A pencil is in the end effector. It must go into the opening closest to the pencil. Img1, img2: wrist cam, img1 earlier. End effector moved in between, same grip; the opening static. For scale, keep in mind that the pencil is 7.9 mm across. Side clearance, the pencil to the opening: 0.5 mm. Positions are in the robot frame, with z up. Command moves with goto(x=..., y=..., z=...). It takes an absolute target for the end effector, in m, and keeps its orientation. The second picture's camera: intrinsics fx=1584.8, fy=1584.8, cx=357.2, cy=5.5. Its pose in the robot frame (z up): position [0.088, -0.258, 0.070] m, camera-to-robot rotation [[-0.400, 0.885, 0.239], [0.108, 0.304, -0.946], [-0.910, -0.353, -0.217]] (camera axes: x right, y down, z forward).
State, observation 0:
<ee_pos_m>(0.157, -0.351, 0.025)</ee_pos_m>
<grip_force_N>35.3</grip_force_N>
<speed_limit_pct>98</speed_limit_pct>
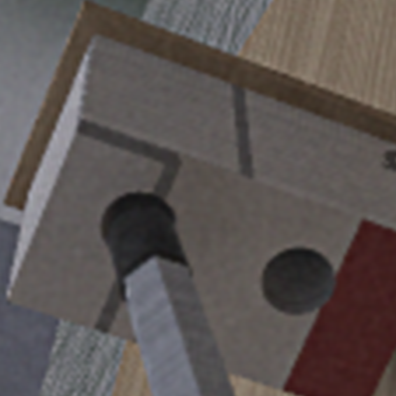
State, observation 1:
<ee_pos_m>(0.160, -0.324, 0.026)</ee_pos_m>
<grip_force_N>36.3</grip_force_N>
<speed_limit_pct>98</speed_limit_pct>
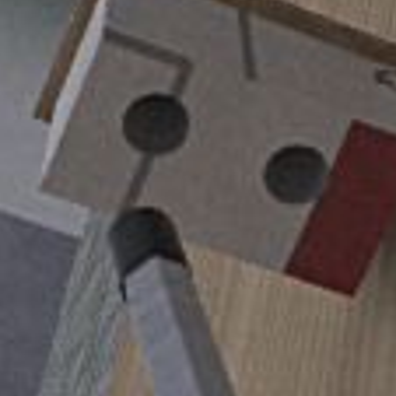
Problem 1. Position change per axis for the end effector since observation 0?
(0.003, 0.027, 0.001)
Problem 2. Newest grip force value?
36.3 N
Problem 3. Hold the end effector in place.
goto(x=0.160, y=-0.324, z=0.026)
